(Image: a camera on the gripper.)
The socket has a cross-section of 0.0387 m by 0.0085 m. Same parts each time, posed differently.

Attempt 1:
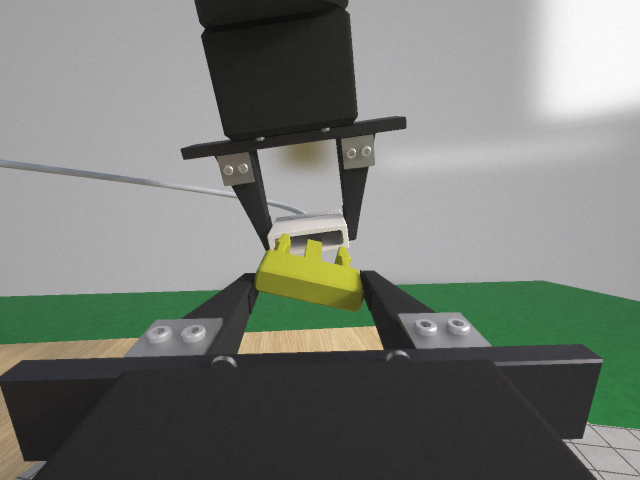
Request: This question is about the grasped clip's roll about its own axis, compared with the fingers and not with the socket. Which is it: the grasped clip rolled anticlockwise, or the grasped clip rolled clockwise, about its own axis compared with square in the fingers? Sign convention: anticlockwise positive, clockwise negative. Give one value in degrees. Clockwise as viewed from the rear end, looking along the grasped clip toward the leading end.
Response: -14
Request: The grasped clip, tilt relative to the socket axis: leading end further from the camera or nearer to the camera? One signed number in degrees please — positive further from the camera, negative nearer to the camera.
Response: -2
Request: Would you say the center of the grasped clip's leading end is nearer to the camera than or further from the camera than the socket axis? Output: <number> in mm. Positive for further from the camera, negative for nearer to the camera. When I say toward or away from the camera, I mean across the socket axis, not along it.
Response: -1.2

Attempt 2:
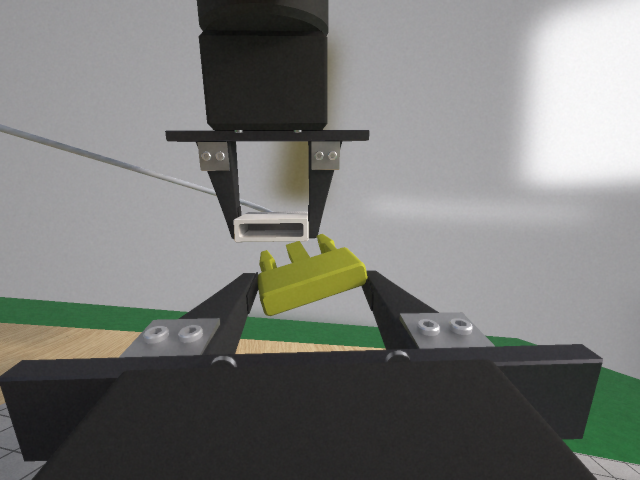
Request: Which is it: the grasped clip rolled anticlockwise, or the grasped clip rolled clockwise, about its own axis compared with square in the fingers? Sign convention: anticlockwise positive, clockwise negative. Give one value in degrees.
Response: 12
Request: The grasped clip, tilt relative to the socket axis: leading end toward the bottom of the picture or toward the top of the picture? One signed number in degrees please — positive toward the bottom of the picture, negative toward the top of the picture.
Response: -7
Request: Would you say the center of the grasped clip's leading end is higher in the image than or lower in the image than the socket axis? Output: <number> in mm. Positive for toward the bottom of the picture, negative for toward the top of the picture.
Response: 5.1

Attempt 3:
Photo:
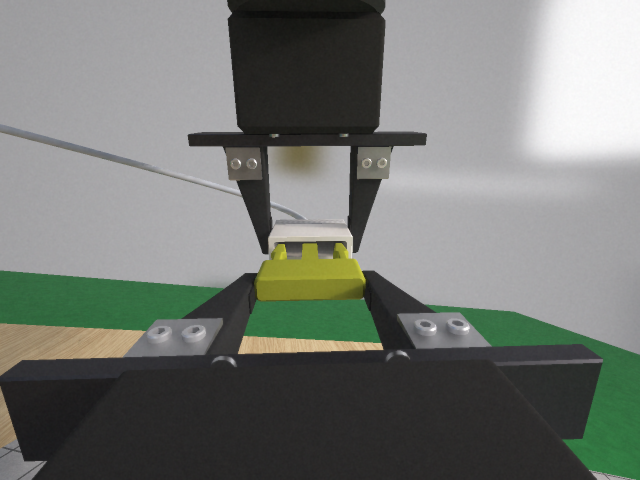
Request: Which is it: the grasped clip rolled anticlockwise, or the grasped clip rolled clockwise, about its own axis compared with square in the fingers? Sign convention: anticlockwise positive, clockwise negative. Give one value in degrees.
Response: 0
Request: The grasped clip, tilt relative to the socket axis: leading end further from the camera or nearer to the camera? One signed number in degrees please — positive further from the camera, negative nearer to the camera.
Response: 0
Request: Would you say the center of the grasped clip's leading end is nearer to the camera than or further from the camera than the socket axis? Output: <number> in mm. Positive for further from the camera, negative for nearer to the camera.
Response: -0.4

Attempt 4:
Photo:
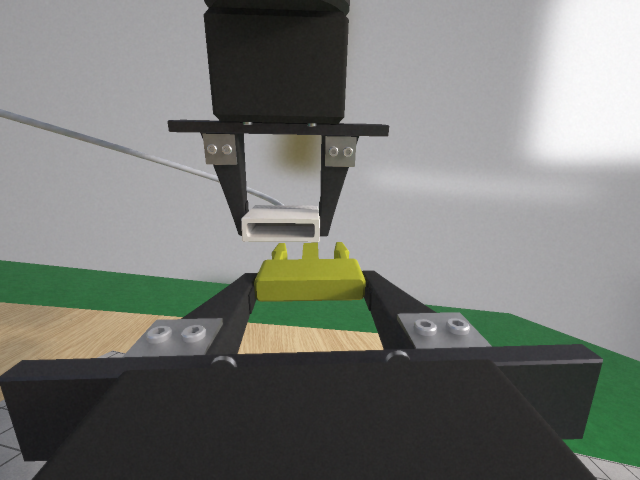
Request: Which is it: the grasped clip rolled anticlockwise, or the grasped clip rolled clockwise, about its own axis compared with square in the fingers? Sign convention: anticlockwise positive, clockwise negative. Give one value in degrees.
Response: 0
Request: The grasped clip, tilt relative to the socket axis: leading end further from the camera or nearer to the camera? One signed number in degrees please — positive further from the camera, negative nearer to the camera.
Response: -1
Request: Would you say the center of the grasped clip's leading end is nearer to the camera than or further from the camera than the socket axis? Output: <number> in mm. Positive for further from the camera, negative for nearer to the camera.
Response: 2.2
